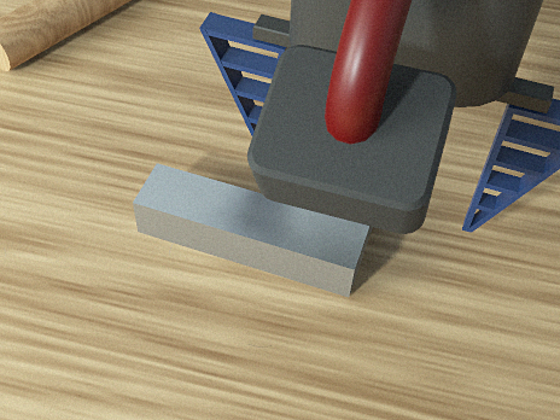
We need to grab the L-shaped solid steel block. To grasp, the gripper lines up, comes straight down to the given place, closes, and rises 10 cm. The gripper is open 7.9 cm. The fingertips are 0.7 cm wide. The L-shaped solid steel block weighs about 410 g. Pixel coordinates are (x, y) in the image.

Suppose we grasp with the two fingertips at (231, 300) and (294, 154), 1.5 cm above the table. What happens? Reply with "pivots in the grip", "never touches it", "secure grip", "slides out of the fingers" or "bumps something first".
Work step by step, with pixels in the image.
Way in: clear.
The fingers overlap it by 0.4 cm from their tips.
Width at the pads: 2.2 cm
Once gripped, the pads press on it head-on.
Weight: about 410 g
Center of mass: (270, 224), 0.5 cm horizontally from the middle of where it's gripped
The pads can hold that.
Answer: secure grip
